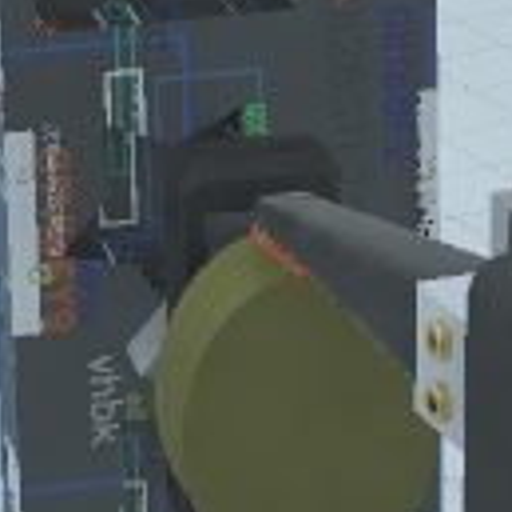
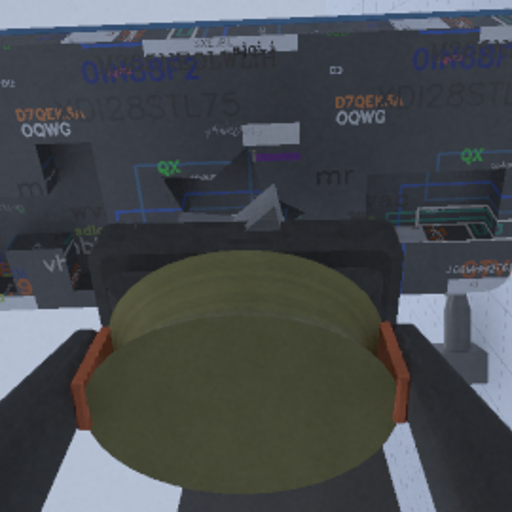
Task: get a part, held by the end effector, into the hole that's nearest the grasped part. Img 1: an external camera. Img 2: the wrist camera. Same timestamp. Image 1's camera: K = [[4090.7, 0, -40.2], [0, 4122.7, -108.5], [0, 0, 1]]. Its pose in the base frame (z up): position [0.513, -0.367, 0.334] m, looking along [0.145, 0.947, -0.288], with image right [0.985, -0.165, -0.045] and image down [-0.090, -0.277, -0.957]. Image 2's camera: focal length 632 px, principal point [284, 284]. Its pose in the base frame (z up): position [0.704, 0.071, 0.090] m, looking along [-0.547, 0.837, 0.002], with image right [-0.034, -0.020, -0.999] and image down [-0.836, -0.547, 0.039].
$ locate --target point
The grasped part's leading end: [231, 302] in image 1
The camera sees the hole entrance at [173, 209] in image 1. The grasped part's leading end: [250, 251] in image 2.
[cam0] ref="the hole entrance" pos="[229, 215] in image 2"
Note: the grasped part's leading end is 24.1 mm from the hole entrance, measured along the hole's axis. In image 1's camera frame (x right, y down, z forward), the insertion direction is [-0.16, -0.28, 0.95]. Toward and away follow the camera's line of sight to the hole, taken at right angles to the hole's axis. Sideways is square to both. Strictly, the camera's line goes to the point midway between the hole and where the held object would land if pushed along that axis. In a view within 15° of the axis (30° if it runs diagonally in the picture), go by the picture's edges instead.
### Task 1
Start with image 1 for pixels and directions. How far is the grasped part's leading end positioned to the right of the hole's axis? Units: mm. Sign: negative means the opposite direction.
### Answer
+0.2

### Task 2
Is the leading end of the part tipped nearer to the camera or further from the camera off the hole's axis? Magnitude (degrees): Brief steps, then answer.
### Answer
If it were straight, the part would be seen about 26° from end-on
It's seen about 26° from end-on
Its tail end leans 26 - 26 = 0°
Final answer: 0°

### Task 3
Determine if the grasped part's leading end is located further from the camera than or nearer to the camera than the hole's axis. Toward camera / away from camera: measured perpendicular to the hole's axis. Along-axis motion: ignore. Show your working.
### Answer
Image 1: leading end at [231, 302], hole at [173, 209]
Image 2: leading end at [250, 251], hole at [229, 215]
Let g be the gap along the axis, d the offset away from image 1's camera, and s the offset to the right in image 1
s ≈ 0.2 mm
In image 1 it looks 16.3 mm out along the axis: 0.41 g + 0.91 d = 16.3
In image 2 it looks 7.0 mm out along the axis: 0.46 g - 0.55 d - 0.7 s = 7.0
Solving: g = 24.0 mm, d = 7.1 mm
Final answer: Further
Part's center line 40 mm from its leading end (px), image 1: [296, 409]
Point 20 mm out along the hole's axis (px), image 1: [202, 256]
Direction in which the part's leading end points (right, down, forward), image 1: [-0.16, -0.28, 0.95]
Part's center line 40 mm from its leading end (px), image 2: [244, 376]
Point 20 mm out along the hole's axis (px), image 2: [224, 256]
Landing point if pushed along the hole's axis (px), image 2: [253, 202]
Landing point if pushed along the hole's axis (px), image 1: [196, 244]
